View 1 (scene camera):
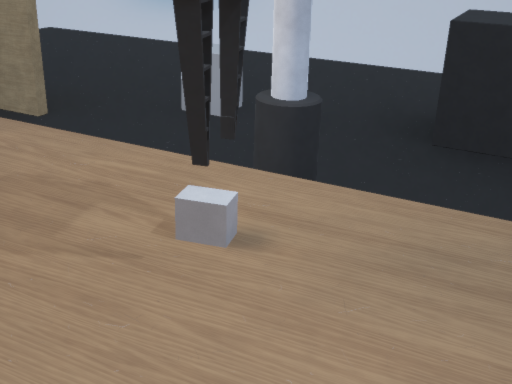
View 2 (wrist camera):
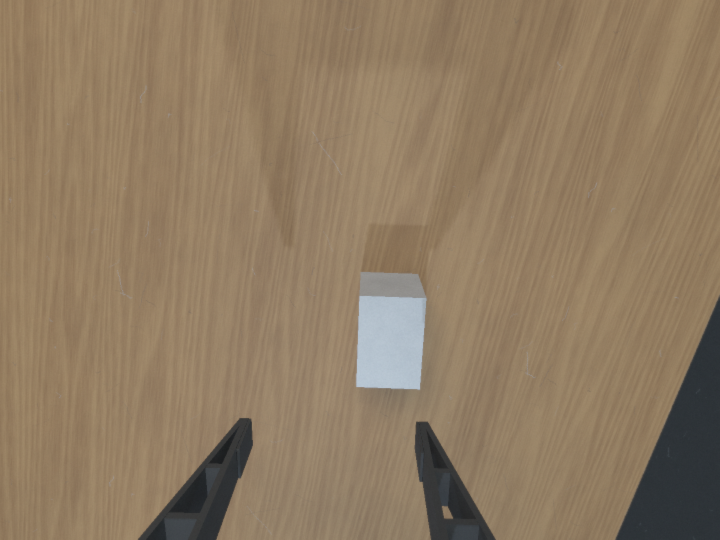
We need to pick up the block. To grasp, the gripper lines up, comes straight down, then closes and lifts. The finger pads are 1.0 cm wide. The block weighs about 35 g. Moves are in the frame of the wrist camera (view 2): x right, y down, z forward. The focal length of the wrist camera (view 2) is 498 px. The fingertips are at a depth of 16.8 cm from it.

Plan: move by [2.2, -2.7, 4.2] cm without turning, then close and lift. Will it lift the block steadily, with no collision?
Yes

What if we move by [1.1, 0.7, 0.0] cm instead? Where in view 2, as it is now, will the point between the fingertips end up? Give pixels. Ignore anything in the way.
[366, 455]

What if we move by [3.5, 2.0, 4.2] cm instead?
[422, 447]

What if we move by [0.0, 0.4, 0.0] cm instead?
[333, 445]

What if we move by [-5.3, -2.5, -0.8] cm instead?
[168, 363]

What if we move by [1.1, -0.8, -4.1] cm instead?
[369, 455]

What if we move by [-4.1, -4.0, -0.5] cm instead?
[207, 315]

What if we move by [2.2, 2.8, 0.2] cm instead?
[398, 512]
